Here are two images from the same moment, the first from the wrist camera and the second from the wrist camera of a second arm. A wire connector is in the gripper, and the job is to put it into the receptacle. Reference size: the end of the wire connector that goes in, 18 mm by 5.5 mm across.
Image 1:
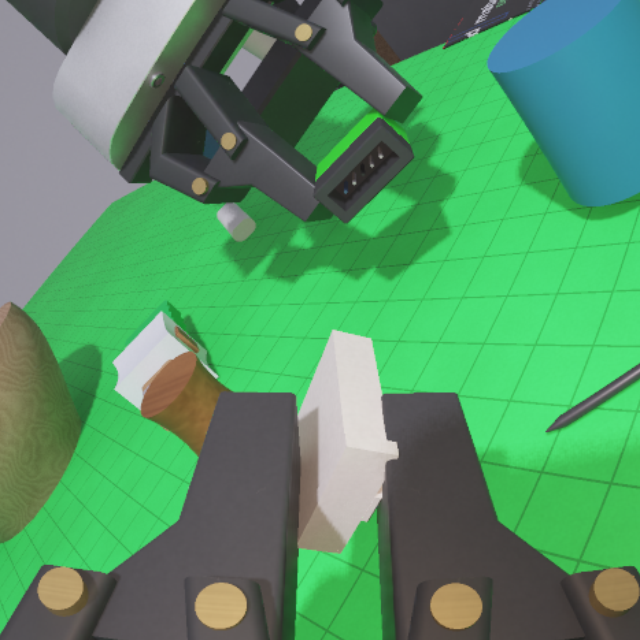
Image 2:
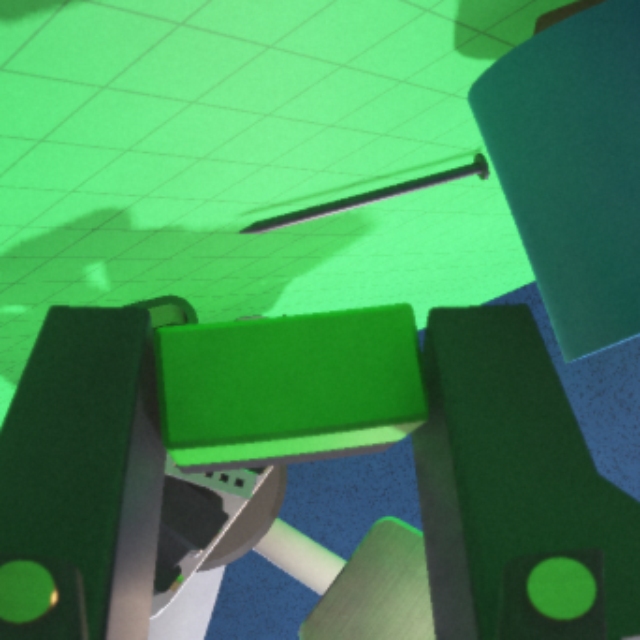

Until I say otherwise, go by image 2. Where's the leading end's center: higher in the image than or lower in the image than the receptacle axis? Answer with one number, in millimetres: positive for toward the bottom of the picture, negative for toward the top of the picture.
0.6

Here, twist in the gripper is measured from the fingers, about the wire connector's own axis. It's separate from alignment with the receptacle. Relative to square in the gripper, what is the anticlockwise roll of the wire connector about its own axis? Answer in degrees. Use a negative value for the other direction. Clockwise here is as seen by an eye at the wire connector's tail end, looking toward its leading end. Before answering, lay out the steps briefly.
Across its leading end, its midline runs from (204, 486) to (213, 459)
Square in the fingers, that would run from (200, 484) to (217, 461)
So it's rolled about 19° clockwise
So: -19

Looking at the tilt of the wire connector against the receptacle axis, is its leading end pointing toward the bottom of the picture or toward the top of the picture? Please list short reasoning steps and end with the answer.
Leading end at (208, 473)
20 mm back along its center line: (211, 472)
If it were straight, that would be at (211, 481)
The difference has a component of 9.5 px toward the top of the picture
At about 4.59 px/mm, that's 9.5 / 4.59 = 2.1 mm
Its tail end leans asin(2.1 / 20) = 6° that way, so its leading end points toward the bottom of the picture
So: down

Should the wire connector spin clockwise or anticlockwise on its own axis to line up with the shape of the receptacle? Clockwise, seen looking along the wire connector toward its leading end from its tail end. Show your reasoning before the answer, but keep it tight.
Across its leading end, its midline runs from (204, 486) to (213, 459)
Matched to the receptacle, that would run from (210, 487) to (207, 459)
So it's rolled about 24° anticlockwise
So: clockwise

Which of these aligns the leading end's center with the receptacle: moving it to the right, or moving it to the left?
right

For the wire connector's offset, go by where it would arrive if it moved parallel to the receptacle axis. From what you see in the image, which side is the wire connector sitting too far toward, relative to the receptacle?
The left

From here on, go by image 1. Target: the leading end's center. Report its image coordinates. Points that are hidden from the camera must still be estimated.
(330, 381)

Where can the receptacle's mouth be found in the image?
(363, 176)

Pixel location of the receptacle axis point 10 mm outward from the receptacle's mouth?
(364, 191)

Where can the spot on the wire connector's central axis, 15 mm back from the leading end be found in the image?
(338, 459)

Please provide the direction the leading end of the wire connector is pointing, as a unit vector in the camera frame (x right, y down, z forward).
[-0.09, -0.52, 0.85]

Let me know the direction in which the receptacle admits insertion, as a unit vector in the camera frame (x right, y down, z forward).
[0.00, -0.47, 0.88]

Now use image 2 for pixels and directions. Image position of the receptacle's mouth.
(279, 417)

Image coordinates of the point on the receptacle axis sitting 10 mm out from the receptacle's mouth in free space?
(275, 429)

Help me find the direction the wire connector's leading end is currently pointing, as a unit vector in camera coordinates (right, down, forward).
[0.08, -0.38, -0.92]

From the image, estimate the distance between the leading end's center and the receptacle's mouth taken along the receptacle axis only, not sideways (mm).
68.0 mm

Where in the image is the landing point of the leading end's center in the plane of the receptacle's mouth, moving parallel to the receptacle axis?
(192, 419)

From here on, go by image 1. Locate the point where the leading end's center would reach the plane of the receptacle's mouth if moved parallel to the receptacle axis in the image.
(336, 207)

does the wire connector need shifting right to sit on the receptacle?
yes

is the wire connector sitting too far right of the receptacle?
no
